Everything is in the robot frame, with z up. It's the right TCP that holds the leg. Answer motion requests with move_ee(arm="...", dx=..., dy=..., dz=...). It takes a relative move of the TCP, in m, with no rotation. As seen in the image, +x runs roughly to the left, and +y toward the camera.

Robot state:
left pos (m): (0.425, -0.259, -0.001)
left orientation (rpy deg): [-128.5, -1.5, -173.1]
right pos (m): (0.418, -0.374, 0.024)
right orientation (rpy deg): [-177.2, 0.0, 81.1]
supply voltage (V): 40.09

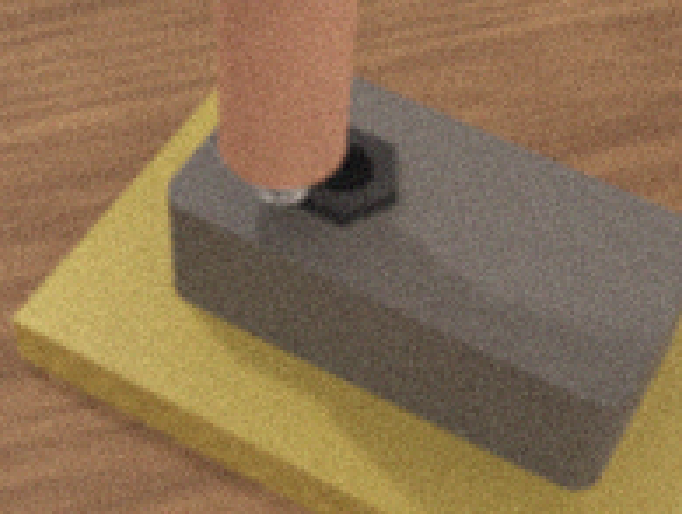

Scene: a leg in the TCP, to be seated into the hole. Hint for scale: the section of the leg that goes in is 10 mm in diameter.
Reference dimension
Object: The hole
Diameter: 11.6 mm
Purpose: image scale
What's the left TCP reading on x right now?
0.425
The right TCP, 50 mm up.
move_ee(arm="right", dx=0.000, dy=0.000, dz=0.050)
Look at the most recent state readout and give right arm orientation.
[-177.2, 0.0, 81.1]
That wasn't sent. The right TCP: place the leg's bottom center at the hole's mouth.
move_ee(arm="right", dx=-0.010, dy=-0.006, dz=0.000)
